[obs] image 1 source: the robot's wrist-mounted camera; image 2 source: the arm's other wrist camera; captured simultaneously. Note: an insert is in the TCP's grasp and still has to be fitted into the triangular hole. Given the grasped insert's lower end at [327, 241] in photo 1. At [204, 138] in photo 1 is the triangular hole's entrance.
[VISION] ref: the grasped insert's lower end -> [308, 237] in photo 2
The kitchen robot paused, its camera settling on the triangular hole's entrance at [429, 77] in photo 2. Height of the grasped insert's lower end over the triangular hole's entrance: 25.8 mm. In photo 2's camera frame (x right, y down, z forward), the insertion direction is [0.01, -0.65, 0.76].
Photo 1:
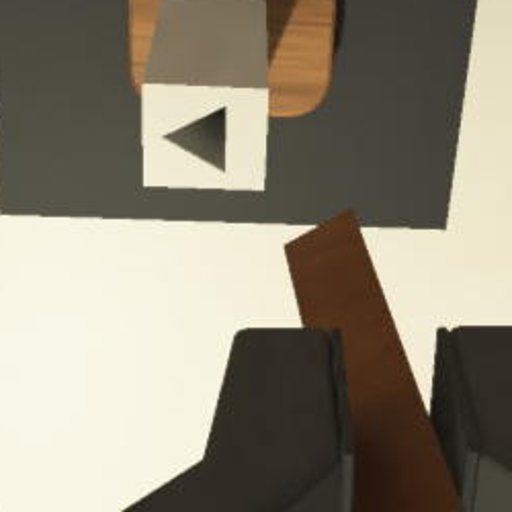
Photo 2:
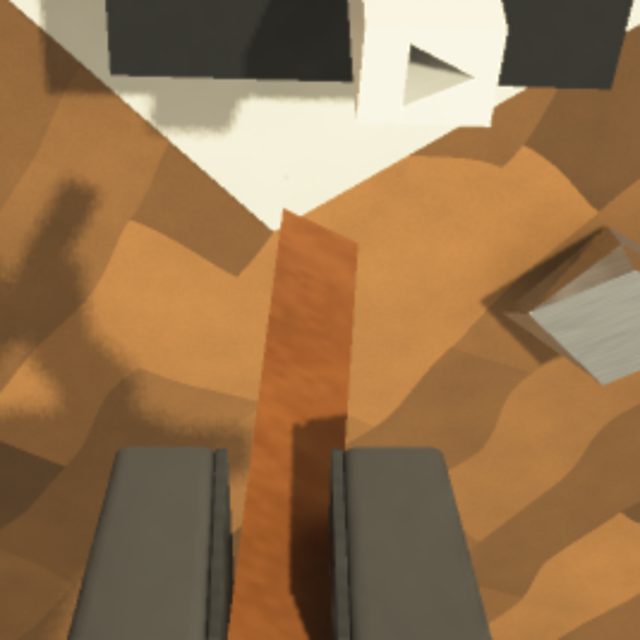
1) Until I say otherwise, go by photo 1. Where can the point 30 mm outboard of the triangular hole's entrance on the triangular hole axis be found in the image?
[194, 256]
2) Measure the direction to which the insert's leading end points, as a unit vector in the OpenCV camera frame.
[-0.16, -0.49, 0.86]
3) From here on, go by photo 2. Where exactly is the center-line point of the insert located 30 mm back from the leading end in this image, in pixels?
[280, 502]
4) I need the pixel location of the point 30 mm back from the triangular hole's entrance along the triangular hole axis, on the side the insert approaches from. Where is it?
[456, 273]
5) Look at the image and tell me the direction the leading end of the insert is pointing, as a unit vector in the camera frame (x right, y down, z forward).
[0.10, -0.65, 0.76]
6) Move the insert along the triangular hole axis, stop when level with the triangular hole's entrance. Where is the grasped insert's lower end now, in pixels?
[304, 73]
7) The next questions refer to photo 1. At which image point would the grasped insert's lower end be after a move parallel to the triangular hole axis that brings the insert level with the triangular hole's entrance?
[316, 143]
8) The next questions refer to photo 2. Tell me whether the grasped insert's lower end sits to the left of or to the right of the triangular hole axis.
Left
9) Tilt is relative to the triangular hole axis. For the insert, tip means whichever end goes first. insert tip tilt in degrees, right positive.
5
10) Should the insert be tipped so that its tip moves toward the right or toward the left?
Its tip should move toward the left.
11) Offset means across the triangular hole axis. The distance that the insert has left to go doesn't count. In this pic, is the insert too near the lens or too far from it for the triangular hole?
Too near
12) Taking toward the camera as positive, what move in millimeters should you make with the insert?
-2.0 mm
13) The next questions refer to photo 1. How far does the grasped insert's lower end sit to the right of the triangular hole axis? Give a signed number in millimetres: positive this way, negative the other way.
14.1
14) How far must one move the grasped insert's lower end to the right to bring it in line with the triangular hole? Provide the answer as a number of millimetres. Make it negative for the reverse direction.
-14.1
